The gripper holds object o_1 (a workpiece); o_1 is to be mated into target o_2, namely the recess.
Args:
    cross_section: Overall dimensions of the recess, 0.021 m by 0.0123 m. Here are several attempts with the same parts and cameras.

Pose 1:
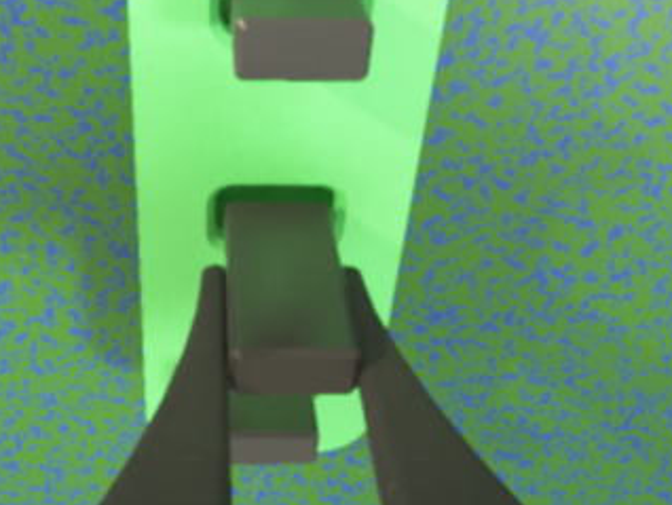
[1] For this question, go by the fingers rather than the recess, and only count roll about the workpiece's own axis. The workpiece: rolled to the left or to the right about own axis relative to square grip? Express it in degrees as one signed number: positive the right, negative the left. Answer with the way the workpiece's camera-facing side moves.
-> 0

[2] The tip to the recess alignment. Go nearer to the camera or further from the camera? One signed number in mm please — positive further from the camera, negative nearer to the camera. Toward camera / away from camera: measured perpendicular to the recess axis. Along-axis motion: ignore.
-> 0.0

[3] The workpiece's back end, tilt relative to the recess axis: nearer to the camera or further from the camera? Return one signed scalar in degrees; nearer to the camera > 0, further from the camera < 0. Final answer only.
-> 0

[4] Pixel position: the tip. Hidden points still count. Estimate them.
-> (276, 220)

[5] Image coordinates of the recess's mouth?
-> (276, 219)

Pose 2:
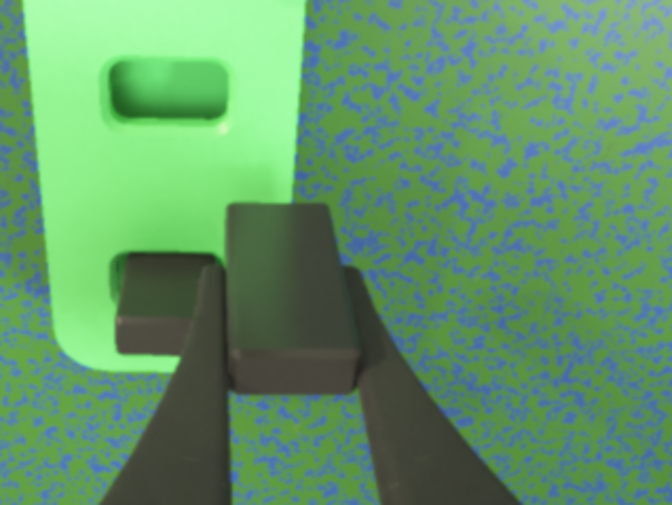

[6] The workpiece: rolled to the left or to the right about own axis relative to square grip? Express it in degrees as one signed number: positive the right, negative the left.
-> 0

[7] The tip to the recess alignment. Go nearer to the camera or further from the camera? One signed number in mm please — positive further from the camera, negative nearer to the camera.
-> -17.7

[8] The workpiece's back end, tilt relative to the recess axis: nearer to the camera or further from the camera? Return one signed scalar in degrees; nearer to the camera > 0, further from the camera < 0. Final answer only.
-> -6

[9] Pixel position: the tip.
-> (276, 220)

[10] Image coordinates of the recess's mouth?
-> (168, 97)

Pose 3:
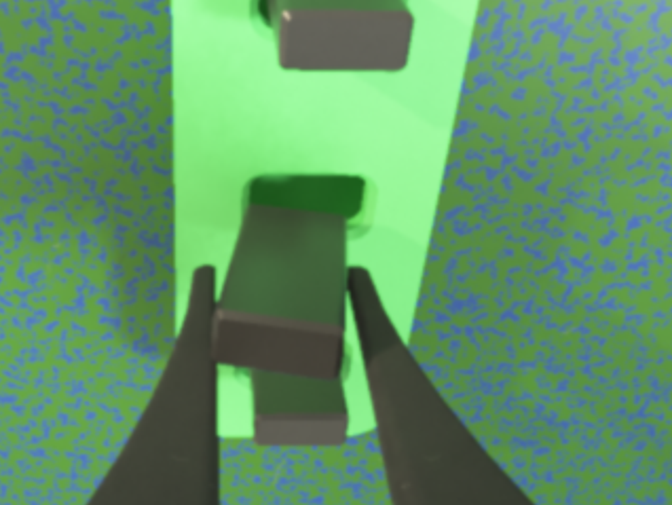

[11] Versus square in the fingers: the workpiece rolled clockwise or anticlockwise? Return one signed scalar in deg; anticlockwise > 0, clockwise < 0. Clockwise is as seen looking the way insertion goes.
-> -2

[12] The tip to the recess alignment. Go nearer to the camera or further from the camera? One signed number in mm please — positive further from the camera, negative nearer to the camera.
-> -0.9

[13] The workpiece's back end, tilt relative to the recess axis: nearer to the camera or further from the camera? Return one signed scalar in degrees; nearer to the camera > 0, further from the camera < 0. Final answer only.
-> +13

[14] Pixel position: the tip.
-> (294, 230)

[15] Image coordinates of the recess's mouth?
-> (308, 207)

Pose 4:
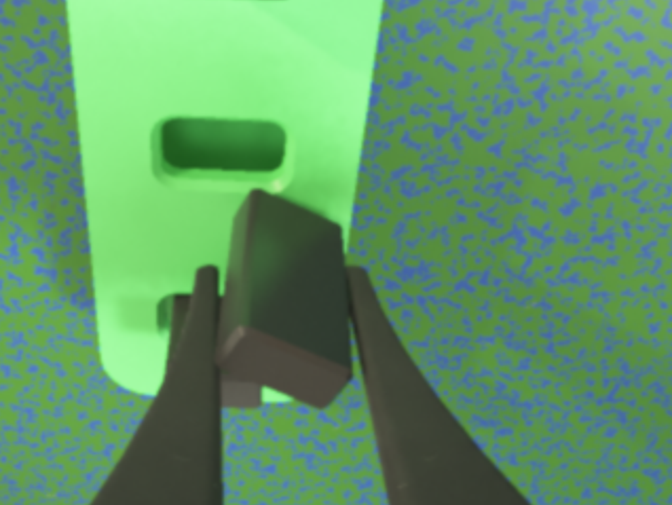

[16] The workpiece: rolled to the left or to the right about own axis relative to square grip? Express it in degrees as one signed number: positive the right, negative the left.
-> +24

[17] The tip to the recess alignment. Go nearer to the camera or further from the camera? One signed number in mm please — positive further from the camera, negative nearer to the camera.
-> -11.9

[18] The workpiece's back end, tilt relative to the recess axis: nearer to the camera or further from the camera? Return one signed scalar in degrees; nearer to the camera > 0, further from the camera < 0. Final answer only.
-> +3

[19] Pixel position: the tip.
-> (287, 221)

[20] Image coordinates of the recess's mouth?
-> (222, 155)

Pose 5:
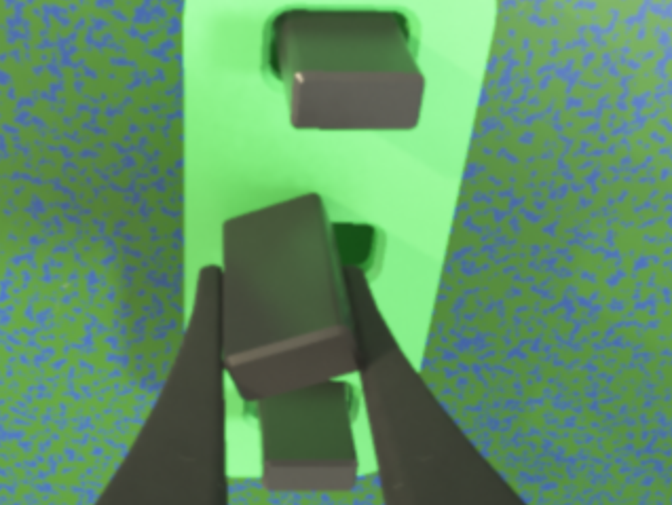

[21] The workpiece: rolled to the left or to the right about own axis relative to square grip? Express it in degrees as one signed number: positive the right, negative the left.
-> -22

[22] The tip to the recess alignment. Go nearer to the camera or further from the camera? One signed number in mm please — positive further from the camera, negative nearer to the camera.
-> +8.5

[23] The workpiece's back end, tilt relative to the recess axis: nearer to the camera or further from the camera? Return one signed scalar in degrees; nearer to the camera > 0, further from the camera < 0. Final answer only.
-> +3

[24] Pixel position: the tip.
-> (276, 223)

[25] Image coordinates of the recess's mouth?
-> (317, 254)

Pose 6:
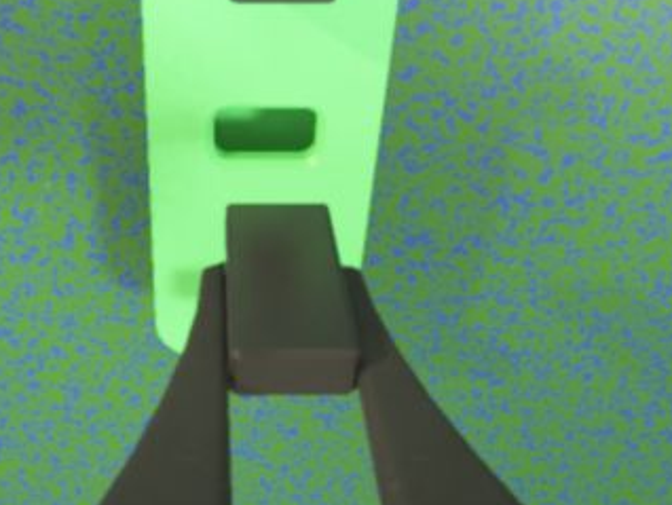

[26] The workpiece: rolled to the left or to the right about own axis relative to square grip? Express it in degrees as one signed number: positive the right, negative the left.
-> 0

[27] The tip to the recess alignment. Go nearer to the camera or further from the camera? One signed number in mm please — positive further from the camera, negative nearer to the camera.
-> +0.1

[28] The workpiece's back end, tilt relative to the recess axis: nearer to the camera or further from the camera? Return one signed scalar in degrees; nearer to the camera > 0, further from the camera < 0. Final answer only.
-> 0

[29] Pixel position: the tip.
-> (276, 220)

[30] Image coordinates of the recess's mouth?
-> (266, 137)

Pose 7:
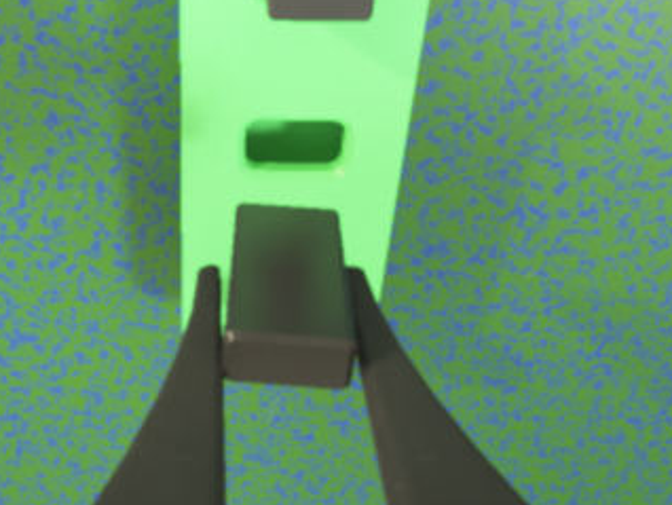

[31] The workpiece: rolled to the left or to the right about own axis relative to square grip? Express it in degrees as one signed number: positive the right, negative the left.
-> +1

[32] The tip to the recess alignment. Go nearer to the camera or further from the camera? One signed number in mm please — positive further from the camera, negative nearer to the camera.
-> +4.4

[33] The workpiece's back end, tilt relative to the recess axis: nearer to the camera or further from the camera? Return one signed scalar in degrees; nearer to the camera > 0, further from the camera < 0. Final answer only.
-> +5

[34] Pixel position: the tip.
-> (285, 224)

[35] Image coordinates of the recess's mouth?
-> (295, 149)

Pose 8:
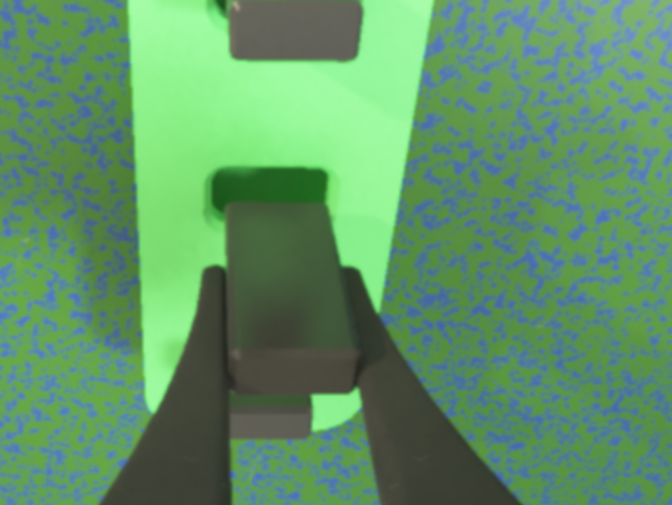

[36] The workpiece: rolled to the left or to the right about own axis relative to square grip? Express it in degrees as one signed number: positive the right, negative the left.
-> 0

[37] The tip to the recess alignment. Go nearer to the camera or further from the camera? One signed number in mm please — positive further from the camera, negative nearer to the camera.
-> -0.4

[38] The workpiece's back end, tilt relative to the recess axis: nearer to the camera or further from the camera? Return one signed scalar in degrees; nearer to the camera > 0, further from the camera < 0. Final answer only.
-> 0

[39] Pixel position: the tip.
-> (276, 220)

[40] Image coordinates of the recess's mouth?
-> (271, 200)
